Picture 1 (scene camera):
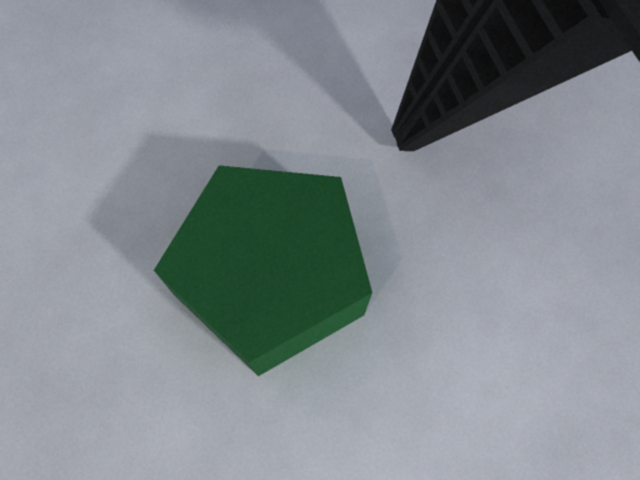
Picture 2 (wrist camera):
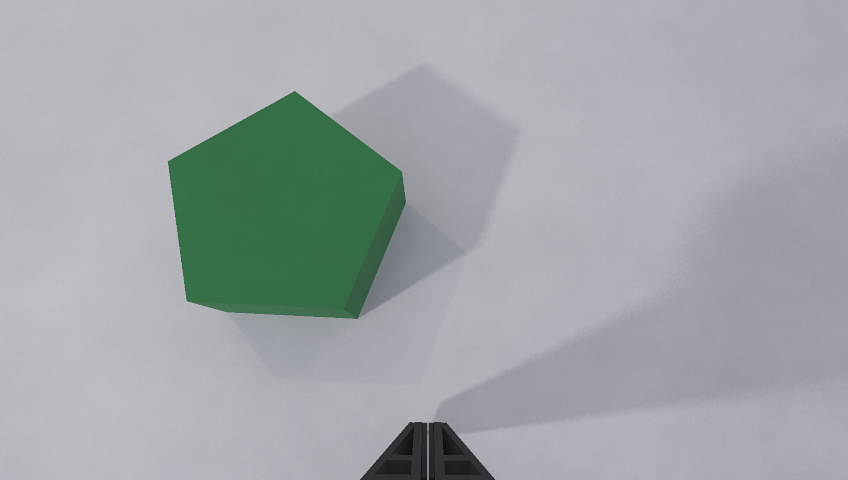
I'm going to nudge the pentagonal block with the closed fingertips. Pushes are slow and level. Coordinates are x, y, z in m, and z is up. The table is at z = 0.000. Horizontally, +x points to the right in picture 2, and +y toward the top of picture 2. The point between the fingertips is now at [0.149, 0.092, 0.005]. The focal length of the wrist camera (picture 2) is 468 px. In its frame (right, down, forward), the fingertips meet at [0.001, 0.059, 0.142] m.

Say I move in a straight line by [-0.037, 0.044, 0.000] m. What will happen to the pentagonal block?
It slides along with almost no turn.
